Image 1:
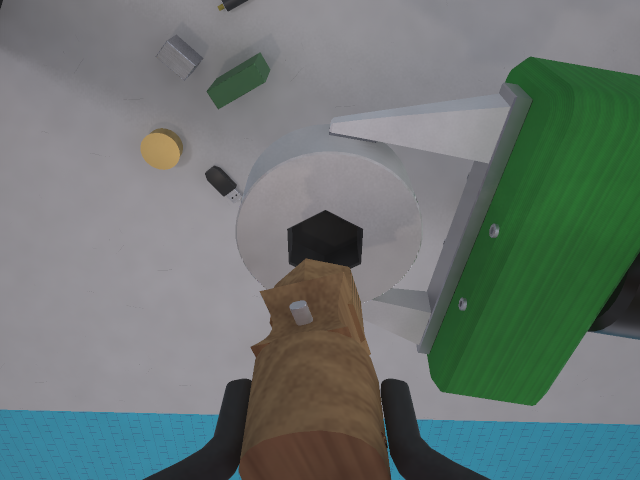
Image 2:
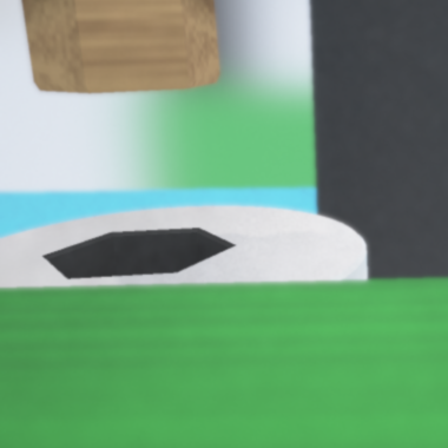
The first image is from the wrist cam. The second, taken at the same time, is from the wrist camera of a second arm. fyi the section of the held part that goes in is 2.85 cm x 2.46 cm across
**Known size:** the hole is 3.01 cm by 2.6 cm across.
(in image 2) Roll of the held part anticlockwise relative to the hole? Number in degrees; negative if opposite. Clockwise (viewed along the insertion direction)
16
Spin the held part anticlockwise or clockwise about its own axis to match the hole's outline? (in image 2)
Clockwise
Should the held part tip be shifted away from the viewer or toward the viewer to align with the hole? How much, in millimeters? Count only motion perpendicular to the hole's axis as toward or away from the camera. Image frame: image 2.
2 mm toward
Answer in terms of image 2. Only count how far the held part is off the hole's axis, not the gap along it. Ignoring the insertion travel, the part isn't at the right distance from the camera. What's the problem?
It's too far from the camera.
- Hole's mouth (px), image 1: [325, 246]
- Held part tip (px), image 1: [318, 291]
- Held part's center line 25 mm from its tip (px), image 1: [317, 349]
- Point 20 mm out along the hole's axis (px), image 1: [325, 280]
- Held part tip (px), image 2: [131, 86]
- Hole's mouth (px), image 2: [140, 250]
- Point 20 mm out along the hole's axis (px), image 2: [126, 130]
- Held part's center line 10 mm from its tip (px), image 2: [124, 21]
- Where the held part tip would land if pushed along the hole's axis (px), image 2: [150, 246]
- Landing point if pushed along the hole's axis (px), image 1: [318, 244]
